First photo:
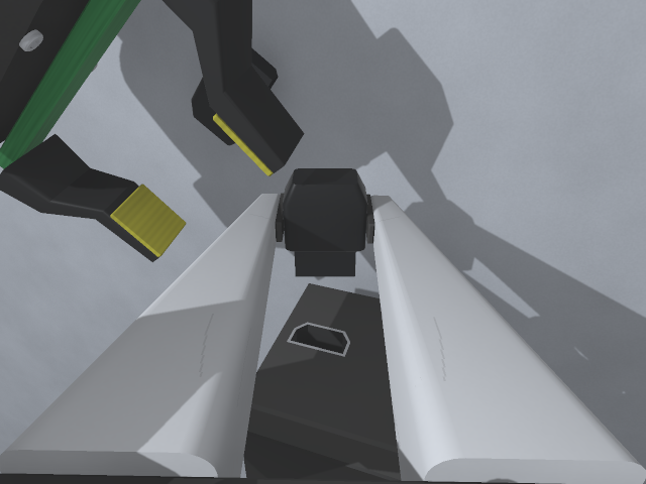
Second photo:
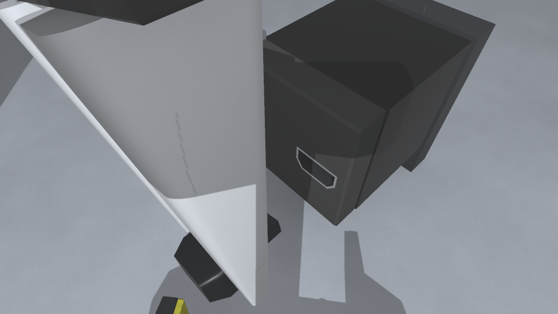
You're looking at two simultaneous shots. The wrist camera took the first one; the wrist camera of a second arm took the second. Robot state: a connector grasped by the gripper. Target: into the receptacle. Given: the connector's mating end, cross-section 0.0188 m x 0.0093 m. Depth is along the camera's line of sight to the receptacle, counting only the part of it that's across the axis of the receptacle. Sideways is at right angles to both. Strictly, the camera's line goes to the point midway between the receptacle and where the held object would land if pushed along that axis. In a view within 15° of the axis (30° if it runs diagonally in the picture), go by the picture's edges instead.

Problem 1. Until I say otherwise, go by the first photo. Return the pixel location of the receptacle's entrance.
(320, 337)
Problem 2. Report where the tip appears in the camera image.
(325, 268)
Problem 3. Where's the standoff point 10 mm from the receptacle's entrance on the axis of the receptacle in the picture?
(320, 316)
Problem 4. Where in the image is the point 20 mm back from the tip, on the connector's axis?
(325, 215)
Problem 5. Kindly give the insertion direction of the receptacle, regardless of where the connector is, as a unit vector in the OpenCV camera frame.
[-0.01, 0.83, 0.55]
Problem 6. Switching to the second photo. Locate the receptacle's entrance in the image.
(315, 170)
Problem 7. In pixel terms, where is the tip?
(264, 217)
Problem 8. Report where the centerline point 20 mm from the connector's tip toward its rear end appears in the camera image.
(222, 252)
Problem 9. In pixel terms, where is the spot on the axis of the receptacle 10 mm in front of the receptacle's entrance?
(297, 184)
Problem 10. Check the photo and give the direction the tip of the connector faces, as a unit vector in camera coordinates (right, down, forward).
[0.72, -0.54, 0.44]
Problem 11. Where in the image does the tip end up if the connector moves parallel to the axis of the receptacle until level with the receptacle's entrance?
(314, 175)
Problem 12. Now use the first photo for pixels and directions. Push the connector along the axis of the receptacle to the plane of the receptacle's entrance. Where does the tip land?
(324, 330)
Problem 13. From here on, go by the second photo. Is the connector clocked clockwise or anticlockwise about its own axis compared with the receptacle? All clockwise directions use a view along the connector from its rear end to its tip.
Anticlockwise
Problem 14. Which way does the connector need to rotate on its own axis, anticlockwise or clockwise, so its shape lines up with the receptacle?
Clockwise
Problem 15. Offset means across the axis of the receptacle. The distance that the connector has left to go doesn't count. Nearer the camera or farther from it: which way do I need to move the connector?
Nearer the camera.
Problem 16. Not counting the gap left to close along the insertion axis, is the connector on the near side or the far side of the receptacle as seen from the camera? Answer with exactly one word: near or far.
far
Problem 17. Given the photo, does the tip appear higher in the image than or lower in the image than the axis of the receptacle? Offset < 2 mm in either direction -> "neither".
neither
